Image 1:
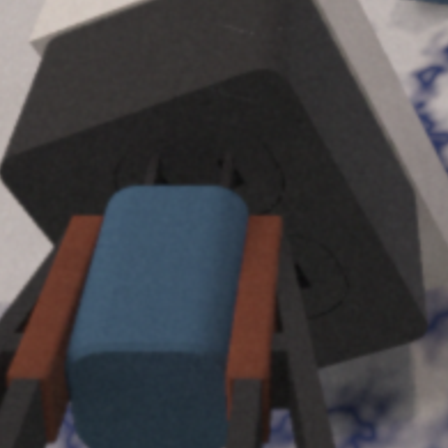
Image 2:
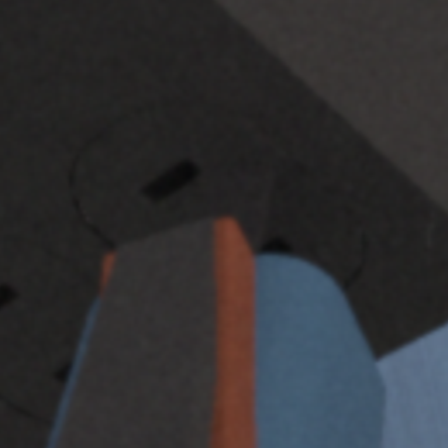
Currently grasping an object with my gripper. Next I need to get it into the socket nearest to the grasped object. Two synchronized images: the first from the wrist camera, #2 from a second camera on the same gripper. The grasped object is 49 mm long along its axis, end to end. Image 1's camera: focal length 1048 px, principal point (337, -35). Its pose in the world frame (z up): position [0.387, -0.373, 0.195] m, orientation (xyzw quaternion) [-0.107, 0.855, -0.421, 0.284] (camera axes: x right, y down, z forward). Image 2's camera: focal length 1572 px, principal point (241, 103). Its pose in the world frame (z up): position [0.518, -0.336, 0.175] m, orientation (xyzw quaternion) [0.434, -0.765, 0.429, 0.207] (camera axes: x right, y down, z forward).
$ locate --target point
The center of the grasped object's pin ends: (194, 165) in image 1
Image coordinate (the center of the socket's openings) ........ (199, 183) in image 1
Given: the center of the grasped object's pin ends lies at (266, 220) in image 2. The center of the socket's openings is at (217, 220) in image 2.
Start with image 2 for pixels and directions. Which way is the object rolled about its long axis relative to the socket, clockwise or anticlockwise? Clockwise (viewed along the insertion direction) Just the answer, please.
Clockwise

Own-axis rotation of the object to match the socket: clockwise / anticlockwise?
Anticlockwise

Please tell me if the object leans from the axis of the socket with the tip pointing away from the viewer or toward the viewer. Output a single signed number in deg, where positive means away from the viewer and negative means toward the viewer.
1

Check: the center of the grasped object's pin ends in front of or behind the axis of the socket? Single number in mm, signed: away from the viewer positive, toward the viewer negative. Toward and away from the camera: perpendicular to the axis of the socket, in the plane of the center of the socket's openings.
-3.5

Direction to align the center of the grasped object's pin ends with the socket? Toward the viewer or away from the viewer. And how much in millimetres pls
3.5 mm away
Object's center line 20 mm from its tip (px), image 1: (179, 249)
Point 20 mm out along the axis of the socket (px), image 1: (186, 269)
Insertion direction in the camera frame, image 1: [-0.01, -0.52, 0.85]
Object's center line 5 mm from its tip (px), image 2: (259, 255)
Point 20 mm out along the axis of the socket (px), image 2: (174, 370)
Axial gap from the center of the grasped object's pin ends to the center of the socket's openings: 1.9 mm
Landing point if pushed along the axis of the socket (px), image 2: (269, 207)
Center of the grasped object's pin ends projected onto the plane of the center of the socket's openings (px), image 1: (195, 158)
